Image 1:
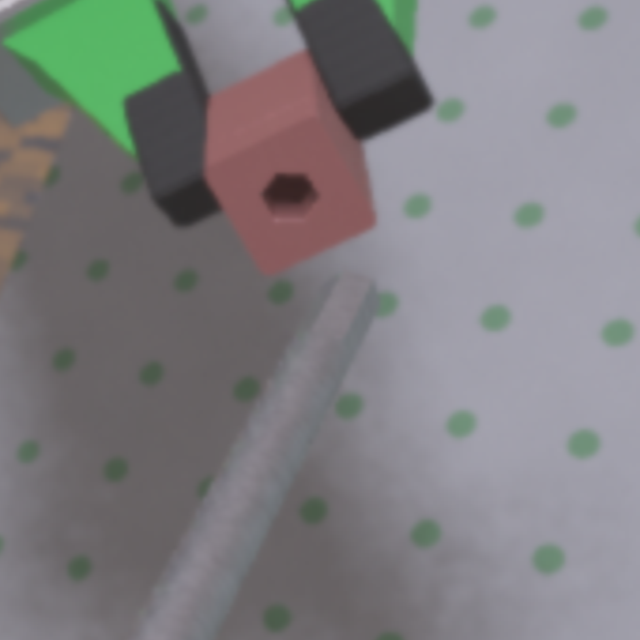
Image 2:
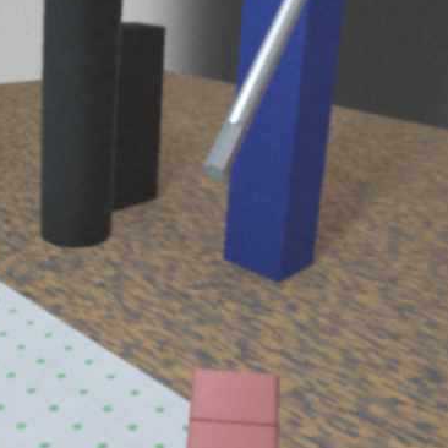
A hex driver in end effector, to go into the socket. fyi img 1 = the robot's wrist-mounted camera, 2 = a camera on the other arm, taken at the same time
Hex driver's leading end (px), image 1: [352, 292]
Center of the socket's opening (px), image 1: [290, 197]
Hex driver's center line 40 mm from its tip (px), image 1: [189, 603]
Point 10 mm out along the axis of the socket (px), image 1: [292, 234]
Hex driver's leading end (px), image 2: [214, 173]
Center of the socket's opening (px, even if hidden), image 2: [235, 387]
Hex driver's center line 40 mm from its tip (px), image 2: [285, 20]
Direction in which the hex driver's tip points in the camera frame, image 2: [-0.36, 0.74, -0.57]
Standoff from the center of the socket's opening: 34.1 mm
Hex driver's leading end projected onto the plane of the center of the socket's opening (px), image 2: [197, 380]
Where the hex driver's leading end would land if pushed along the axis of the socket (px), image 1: [333, 153]

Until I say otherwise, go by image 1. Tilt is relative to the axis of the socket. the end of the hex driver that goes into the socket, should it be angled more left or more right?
left

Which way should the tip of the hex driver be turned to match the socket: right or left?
Left

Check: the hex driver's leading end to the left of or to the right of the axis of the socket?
Right

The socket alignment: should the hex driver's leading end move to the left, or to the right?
Left

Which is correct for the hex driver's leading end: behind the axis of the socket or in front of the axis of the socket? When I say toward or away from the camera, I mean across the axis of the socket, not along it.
In front

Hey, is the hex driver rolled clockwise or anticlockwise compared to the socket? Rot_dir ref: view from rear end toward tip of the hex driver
Clockwise

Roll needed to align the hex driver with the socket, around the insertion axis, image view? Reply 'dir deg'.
ccw 14

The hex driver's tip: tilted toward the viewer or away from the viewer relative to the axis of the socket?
Toward

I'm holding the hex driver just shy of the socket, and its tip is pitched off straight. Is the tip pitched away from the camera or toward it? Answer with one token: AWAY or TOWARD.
TOWARD

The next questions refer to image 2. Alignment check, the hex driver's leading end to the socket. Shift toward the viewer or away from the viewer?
Away

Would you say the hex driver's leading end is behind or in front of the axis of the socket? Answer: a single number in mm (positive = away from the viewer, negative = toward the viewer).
-1.7
